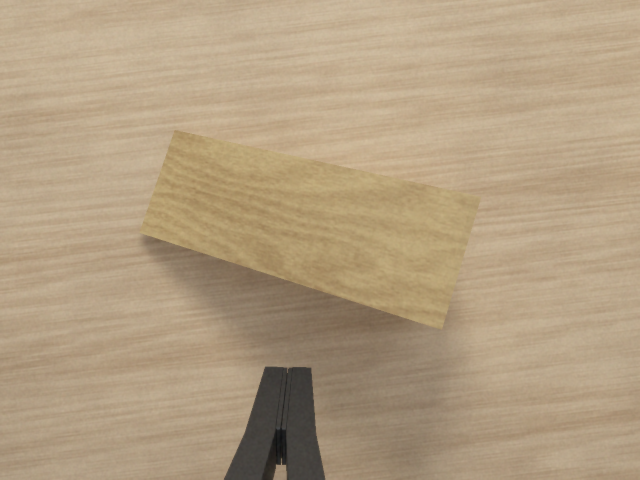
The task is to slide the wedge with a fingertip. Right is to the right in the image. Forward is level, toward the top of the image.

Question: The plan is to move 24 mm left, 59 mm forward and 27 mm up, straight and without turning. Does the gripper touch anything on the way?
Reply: No
